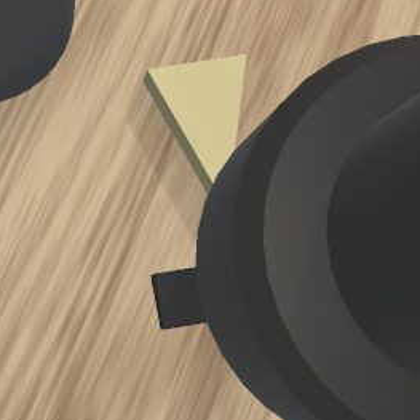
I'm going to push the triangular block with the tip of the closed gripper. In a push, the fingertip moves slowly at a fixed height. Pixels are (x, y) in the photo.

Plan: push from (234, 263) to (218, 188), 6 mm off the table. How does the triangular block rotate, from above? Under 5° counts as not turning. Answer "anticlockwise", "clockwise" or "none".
none
